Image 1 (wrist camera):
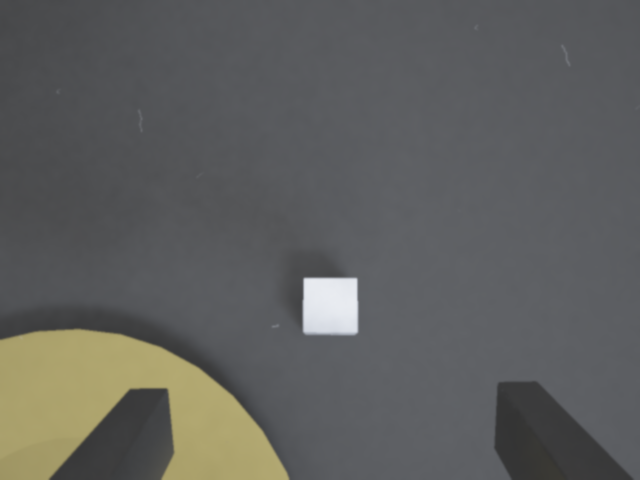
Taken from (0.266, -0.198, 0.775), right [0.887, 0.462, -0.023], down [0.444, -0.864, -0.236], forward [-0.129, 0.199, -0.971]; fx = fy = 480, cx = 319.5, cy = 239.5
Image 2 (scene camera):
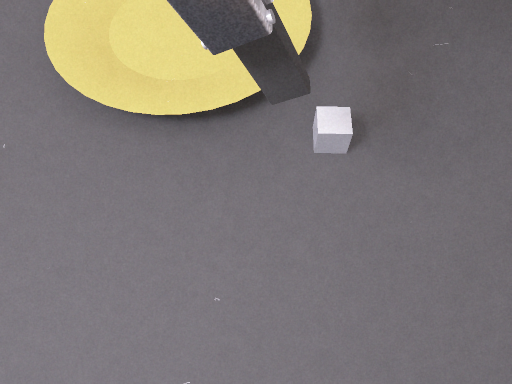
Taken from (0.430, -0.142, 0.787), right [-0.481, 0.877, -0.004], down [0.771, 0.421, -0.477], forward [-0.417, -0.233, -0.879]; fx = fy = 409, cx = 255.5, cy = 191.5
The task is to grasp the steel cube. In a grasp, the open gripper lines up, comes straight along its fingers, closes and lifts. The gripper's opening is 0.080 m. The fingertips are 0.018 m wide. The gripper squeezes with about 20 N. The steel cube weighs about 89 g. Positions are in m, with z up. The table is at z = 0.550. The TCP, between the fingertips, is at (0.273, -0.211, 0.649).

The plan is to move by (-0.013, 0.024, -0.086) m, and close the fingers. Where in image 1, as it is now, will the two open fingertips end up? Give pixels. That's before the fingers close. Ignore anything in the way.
(239, 328) and (423, 324)

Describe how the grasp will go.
It's held firmly, and lifts cleanly.

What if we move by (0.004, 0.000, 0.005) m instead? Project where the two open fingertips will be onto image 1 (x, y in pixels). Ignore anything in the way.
(179, 433) and (519, 427)

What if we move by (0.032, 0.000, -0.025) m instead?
(293, 463) and (571, 459)

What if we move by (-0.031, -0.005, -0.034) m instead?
(116, 376) and (364, 371)

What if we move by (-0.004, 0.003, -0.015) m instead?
(181, 398) and (468, 393)

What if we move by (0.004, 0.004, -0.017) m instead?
(210, 408) and (495, 403)

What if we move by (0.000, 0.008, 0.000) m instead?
(188, 392) and (508, 386)
